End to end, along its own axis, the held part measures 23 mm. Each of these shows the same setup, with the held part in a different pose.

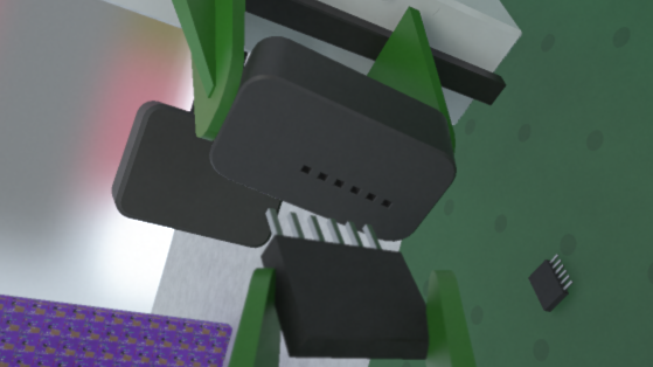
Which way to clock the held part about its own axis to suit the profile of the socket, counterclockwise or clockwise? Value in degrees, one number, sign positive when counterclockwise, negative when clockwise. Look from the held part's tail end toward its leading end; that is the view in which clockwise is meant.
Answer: 2

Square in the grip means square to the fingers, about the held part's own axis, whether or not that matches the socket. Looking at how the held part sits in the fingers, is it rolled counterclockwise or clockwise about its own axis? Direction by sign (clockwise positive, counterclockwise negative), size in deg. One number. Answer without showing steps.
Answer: 31

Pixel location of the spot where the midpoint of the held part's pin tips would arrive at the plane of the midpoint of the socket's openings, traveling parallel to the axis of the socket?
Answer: (328, 133)

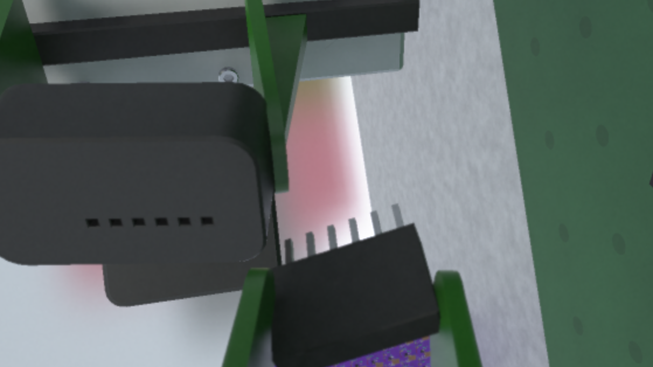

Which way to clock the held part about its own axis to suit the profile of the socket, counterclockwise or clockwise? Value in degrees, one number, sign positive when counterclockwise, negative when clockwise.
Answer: -18

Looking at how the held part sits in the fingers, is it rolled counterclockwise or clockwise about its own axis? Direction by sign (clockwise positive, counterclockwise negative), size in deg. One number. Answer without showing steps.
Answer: -19

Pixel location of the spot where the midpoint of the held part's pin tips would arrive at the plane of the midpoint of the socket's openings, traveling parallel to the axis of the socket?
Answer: (341, 219)

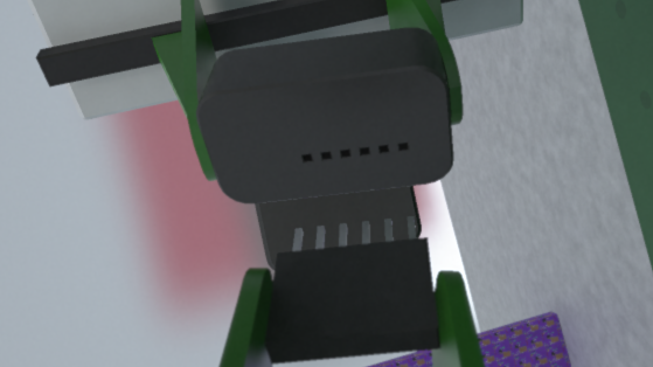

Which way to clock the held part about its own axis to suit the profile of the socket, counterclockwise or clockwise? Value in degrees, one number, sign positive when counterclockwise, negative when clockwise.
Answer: 0

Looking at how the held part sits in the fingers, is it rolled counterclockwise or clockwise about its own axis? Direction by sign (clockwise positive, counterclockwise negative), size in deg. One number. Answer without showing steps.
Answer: -9

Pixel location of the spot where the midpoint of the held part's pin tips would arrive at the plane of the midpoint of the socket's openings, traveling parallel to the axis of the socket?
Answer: (355, 152)

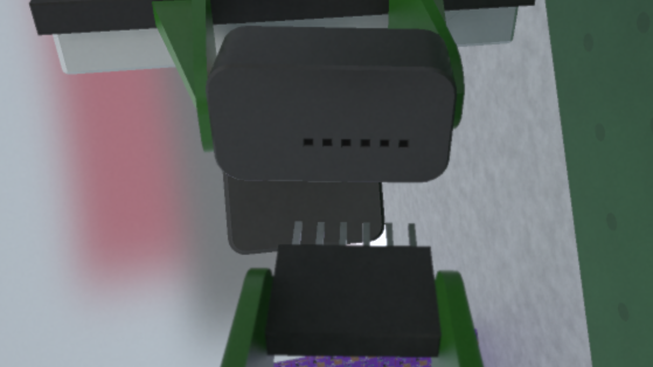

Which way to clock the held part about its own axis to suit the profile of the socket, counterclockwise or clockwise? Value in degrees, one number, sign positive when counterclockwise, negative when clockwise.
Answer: 0

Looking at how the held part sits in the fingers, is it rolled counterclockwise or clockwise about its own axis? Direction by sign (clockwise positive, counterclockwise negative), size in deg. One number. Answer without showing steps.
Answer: 0

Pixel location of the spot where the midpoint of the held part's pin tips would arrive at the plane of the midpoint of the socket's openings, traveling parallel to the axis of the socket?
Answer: (356, 143)
